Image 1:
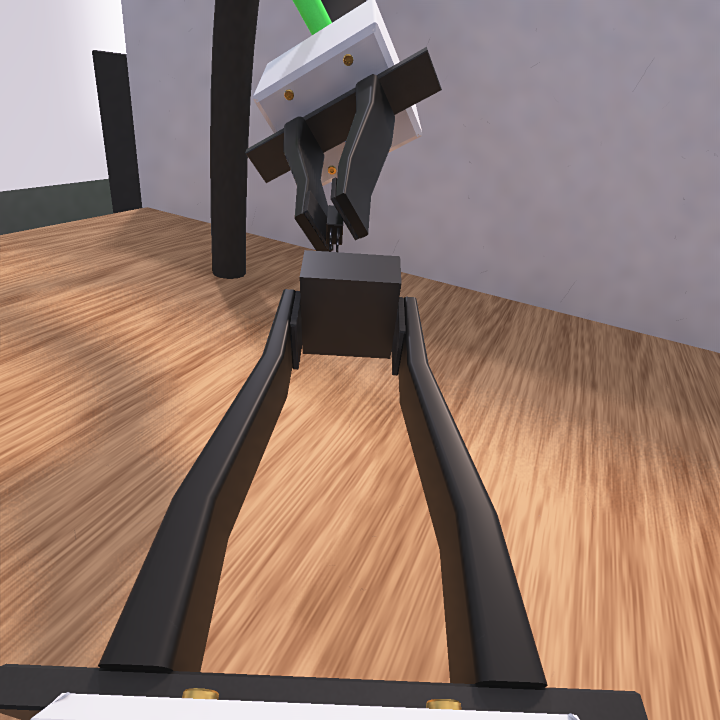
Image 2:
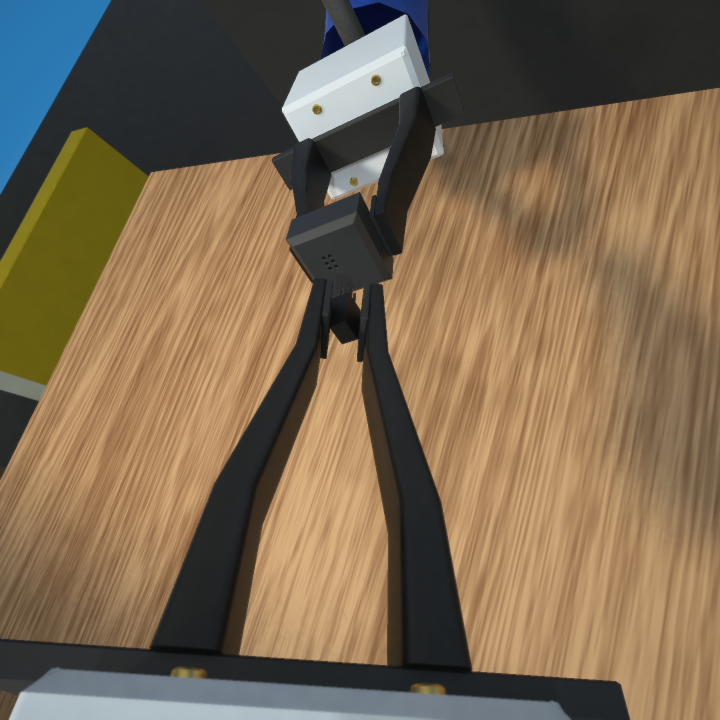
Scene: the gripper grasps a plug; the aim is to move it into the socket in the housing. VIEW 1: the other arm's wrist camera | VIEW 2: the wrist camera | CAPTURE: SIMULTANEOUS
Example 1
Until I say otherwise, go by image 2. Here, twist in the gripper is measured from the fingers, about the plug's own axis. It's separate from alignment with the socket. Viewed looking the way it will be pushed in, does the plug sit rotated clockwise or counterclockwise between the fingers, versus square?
counterclockwise
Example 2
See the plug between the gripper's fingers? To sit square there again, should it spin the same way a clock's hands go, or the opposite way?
It should spin the same way as a clock's hands, by 32°.
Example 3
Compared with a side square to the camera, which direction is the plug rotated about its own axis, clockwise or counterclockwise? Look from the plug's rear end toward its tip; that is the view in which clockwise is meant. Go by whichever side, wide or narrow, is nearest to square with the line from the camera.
counterclockwise
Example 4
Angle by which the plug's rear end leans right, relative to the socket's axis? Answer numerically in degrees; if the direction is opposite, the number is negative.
2
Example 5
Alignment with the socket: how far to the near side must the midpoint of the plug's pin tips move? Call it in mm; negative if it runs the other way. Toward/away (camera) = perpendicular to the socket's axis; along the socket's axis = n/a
-6.4
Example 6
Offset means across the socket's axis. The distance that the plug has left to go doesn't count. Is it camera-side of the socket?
Yes.
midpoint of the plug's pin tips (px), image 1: (333, 245)
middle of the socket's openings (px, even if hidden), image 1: (360, 285)
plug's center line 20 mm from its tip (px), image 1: (335, 216)
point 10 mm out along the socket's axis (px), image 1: (360, 267)
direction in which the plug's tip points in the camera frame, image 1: [0.00, 0.72, -0.69]
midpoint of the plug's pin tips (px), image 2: (348, 289)
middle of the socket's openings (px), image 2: (330, 262)
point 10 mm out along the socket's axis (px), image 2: (326, 279)
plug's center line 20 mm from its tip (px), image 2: (344, 331)
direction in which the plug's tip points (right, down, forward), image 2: [0.04, -0.74, 0.67]
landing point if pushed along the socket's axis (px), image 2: (353, 252)
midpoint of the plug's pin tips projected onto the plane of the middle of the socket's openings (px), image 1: (329, 281)
